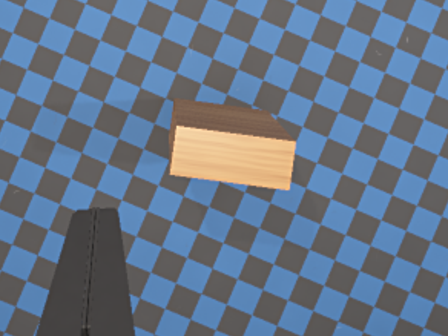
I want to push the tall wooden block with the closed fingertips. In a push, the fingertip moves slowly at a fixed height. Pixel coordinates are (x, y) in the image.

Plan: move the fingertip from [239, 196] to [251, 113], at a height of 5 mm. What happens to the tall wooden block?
It slides, and turns counterclockwise by about 35° (seen from above).
